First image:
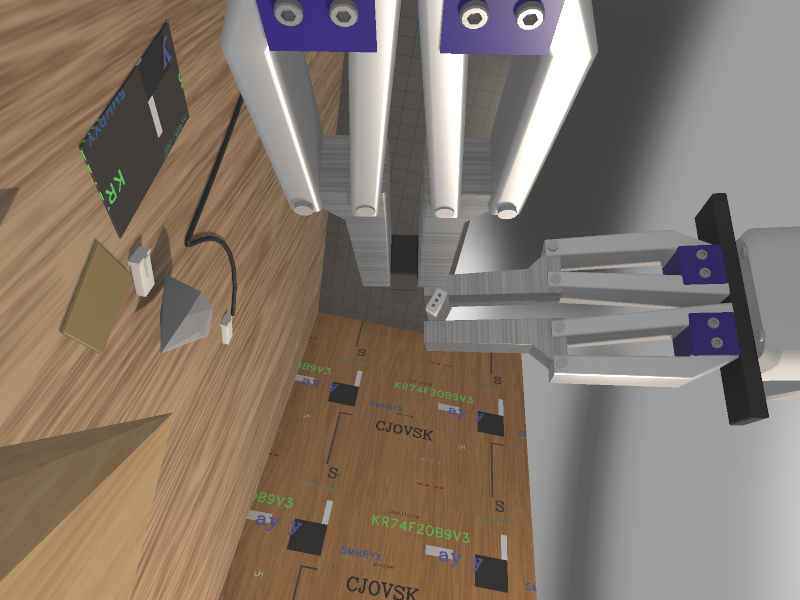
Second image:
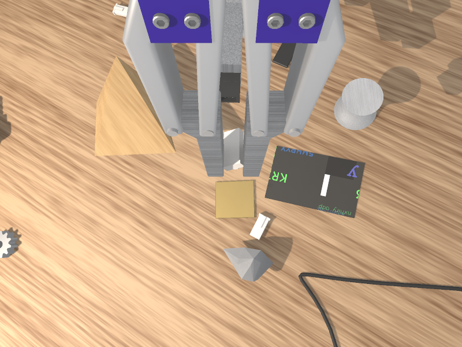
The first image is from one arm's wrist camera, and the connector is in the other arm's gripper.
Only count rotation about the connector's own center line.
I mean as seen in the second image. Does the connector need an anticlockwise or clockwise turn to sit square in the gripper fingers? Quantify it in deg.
30.7° clockwise
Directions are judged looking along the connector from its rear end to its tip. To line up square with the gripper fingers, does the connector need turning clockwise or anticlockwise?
clockwise
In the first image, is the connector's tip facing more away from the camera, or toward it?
toward
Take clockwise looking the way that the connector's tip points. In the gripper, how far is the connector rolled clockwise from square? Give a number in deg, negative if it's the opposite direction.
-30.7
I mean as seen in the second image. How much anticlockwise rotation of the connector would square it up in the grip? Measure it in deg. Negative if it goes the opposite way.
-30.7
